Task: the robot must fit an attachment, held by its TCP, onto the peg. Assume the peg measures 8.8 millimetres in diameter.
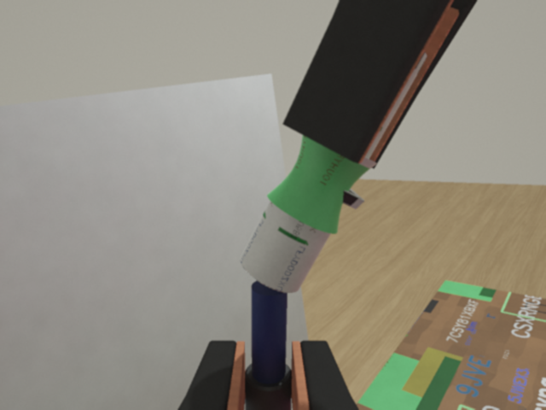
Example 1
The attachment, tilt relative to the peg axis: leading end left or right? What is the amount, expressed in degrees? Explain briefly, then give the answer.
Leading end at (269, 273)
30 mm back along its center line: (331, 160)
If it were straight, that would be at (270, 146)
The difference has a component of 61.2 px right
At about 4.61 px/mm, that's 61.2 / 4.61 = 13.3 mm
Its back end leans asin(13.3 / 30) = 26° that way, so its leading end points left
Answer: left, 26 degrees
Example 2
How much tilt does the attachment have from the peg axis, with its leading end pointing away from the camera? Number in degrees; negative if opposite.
-2
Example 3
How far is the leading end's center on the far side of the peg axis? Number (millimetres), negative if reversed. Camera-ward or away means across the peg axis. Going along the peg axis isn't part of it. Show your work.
Leading end at (269, 273), peg at (269, 286)
Gap along the axis ≈ 3.5 mm
Pushed straight on, it lands at (269, 286)
Its miss has a component of 0.1 px away from the camera
Scale that way ≈ 2.0 px/mm
Offset = 0.1 / 2.0 = 0.0 mm
Answer: 0.0
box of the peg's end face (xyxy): [251, 278, 287, 295]
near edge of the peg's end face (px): (269, 295)
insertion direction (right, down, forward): [-0.01, 0.96, 0.29]
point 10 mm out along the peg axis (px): (269, 247)
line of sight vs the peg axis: 62 degrees
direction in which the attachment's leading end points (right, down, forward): [-0.45, 0.86, 0.23]
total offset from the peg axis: 0.0 mm
